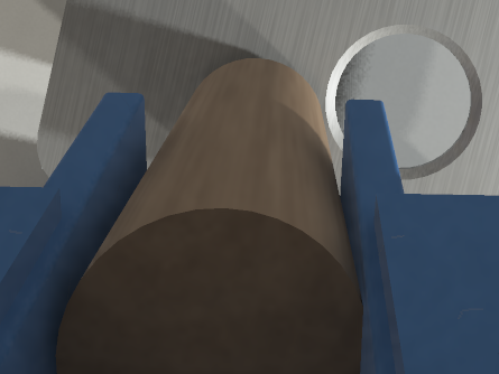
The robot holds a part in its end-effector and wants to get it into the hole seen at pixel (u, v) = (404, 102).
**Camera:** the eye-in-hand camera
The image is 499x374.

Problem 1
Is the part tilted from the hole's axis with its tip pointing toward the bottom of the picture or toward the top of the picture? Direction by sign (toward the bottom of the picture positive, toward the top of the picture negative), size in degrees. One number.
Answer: -1

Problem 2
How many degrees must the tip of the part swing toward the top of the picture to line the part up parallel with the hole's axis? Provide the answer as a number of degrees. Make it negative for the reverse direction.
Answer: -1
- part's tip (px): (254, 125)
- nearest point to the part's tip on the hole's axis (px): (407, 106)
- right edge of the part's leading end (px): (322, 123)
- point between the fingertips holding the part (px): (245, 199)

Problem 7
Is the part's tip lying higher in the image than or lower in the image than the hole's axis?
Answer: lower

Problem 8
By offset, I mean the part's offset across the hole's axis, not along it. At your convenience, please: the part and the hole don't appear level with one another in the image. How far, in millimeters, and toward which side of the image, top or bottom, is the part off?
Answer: Toward the bottom, 2.3 mm
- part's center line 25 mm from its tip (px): (245, 183)

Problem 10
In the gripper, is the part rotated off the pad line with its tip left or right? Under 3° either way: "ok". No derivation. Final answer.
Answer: ok

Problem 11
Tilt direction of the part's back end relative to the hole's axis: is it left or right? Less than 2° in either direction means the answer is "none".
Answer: none

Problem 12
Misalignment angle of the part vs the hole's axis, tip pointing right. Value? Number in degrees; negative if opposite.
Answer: -1
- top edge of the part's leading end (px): (253, 58)
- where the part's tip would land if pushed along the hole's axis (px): (256, 121)
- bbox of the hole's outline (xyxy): [335, 34, 472, 170]
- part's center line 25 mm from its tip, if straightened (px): (239, 177)
